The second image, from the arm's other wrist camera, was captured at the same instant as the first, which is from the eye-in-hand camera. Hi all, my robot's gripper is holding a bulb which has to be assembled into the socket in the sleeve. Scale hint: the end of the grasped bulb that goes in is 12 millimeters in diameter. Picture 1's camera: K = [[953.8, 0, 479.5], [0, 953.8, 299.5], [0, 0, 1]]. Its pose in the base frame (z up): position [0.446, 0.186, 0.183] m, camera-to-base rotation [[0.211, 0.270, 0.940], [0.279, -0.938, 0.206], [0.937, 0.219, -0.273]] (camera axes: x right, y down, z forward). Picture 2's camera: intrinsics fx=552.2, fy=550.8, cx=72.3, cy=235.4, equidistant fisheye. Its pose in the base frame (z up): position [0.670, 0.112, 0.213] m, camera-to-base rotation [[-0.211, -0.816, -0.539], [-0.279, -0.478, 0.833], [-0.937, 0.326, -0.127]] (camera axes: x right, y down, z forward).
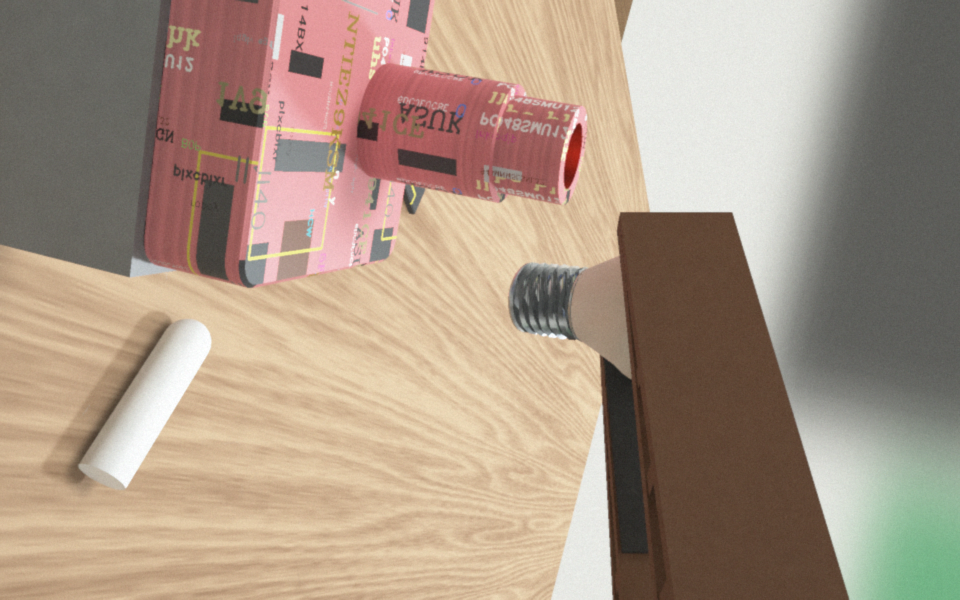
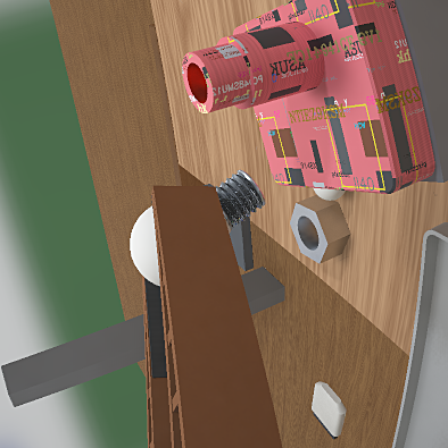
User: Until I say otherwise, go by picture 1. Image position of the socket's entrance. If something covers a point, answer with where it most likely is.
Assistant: [573, 156]
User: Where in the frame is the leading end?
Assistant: [526, 297]
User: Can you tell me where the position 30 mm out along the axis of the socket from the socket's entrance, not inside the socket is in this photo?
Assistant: [731, 185]
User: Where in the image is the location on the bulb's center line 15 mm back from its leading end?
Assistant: [607, 306]
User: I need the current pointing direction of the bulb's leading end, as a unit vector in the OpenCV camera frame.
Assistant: [-0.81, -0.10, 0.58]
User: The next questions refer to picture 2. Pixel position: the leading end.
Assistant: [252, 186]
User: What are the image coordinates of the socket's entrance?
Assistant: [197, 83]
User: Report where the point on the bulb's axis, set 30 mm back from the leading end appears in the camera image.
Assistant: [161, 253]
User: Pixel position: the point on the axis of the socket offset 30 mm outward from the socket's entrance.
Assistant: [104, 109]
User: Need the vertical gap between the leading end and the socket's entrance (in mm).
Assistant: 3.4 mm
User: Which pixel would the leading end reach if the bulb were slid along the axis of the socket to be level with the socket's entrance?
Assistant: [263, 183]
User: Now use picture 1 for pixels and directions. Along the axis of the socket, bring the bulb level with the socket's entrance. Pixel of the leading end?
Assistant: [506, 292]
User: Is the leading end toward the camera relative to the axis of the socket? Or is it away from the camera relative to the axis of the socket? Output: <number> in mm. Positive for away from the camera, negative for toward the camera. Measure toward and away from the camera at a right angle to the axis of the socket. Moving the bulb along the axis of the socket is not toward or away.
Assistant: -28.7
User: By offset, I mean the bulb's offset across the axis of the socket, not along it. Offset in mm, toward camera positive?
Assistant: 28.7 mm
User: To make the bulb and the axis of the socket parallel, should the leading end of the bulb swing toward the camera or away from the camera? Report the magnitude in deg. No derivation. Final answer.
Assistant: Toward, 19.0 deg
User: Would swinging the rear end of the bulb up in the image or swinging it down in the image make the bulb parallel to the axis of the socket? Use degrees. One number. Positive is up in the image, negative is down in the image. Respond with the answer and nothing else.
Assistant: -6.8
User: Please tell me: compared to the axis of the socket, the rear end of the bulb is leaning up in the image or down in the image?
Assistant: Up
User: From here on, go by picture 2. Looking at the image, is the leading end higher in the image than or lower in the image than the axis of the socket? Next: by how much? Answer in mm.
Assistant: Lower, 32.5 mm
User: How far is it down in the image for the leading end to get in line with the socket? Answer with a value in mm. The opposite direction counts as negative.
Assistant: -32.5
